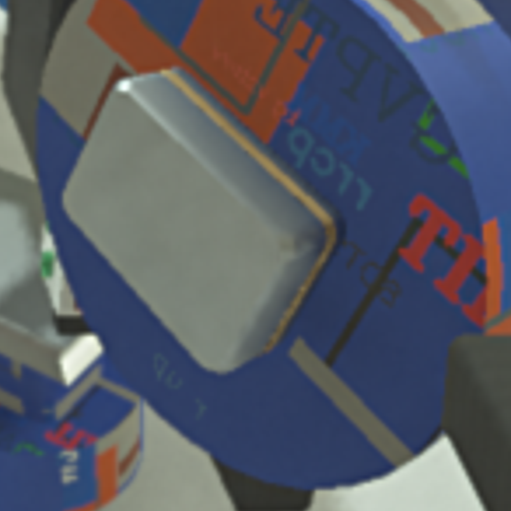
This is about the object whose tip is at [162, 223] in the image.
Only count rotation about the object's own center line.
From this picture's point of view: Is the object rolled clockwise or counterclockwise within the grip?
clockwise
